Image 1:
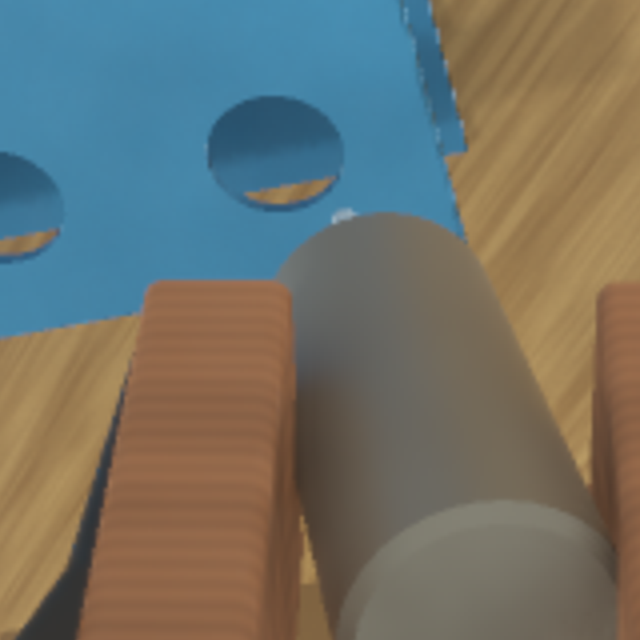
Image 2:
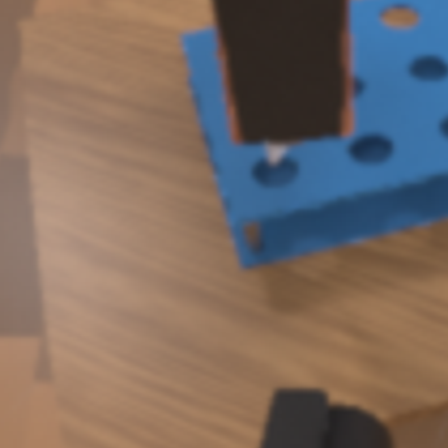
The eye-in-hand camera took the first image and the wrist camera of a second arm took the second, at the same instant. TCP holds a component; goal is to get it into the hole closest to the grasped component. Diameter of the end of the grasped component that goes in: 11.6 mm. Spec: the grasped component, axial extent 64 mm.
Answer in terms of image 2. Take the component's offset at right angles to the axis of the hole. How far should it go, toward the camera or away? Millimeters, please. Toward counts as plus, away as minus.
-7 mm

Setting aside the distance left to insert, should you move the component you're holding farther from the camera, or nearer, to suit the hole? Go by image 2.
Farther

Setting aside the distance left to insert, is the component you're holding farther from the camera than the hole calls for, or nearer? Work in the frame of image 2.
Nearer

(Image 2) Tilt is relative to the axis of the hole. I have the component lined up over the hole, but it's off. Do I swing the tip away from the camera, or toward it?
Toward the camera.

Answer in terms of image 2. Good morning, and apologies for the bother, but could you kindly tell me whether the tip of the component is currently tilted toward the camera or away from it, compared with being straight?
Away

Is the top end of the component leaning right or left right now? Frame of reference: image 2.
Right

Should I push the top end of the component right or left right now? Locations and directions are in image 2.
Left

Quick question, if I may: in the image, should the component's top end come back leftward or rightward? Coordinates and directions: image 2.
It should come back 9° leftward.
